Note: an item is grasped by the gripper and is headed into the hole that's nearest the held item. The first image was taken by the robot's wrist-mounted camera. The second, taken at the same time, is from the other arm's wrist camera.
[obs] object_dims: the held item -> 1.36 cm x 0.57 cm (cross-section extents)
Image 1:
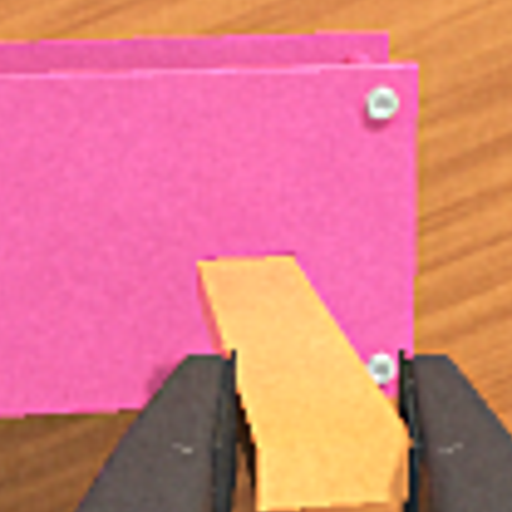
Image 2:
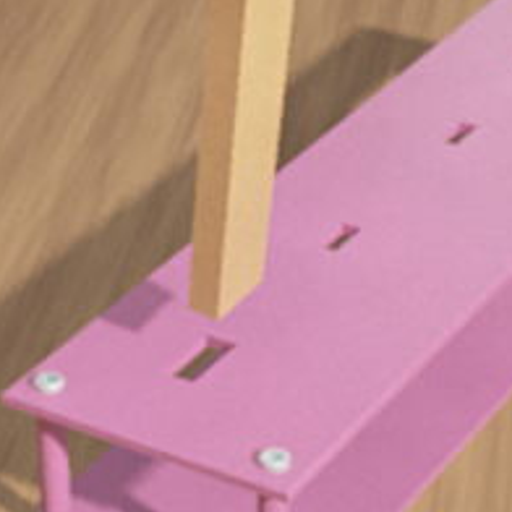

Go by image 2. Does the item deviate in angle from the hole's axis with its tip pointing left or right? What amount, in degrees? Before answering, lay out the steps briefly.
Tip at (224, 293)
30 mm back along its center line: (240, 123)
If it were straight, that would be at (228, 111)
The difference has a component of 12.8 px right
At about 6.72 px/mm, that's 12.8 / 6.72 = 1.9 mm
Its rear end leans asin(1.9 / 30) = 4° that way, so its tip points left
So: left, 4°
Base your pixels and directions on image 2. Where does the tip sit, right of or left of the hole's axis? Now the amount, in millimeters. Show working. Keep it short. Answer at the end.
Tip at (224, 293), hole at (200, 358)
Gap along the axis ≈ 12.3 mm
Pushed straight in, it lands at (223, 361)
Its miss has a component of 23.3 px right
Scale that way ≈ 6.03 px/mm
Offset = 23.3 / 6.03 = 3.9 mm
So: right, 3.9 mm
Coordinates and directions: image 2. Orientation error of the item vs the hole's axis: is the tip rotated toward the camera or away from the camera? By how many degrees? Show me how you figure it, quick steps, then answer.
If it were straight, the item would be seen about 61° from end-on
It's seen about 54° from end-on
Its rear end leans 61 - 54 = 7° toward the camera, so its tip points away from the camera
So: away, 7°
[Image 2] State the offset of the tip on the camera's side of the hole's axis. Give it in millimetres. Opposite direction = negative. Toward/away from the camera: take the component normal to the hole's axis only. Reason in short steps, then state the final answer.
Image 2: tip at (224, 293), hole at (200, 358)
Image 1: tip at (245, 277), hole at (250, 272)
Let g be the gap along the axis, d the offset away from image 2's camera, and s the offset to the right in image 2
s ≈ 3.9 mm
In image 2 it looks 10.1 mm out along the axis: 0.85 g + 0.52 d = 10.1
In image 1 it looks -0.9 mm across the axis (right is positive): -0.91 d - 0.42 s = -0.9
Solving: g = 12.4 mm, d = -0.8 mm
So: 0.8
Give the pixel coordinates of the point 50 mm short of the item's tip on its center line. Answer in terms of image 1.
(295, 385)
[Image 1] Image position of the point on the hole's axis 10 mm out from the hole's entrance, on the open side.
(254, 296)
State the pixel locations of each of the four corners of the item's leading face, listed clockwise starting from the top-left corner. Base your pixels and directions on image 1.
(196, 260), (291, 255), (292, 294), (198, 299)
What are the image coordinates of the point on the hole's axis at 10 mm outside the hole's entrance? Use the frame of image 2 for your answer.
(200, 304)
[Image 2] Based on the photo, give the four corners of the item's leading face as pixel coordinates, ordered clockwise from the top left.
(187, 308), (232, 267), (261, 279), (217, 321)
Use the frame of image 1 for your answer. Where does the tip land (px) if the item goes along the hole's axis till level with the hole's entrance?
(241, 250)
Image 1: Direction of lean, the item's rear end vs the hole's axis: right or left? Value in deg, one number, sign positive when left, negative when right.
-4
